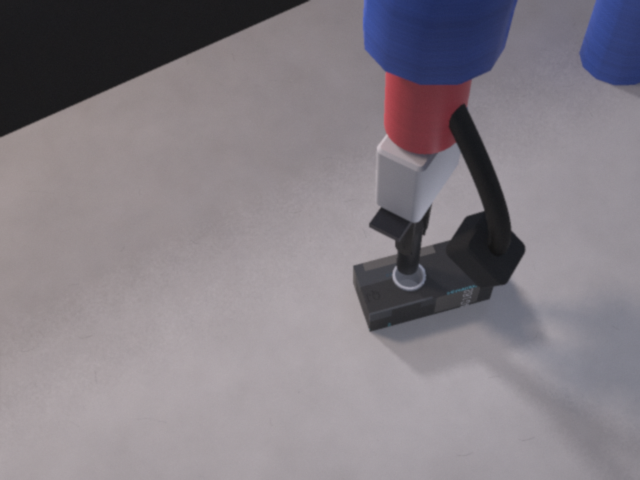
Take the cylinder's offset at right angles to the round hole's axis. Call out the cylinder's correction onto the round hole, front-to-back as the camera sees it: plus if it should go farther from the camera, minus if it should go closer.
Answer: -4 mm

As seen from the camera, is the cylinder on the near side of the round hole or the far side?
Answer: far

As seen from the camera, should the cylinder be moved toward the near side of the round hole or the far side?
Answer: near

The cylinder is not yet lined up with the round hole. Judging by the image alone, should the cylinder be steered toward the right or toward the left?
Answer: Toward the right
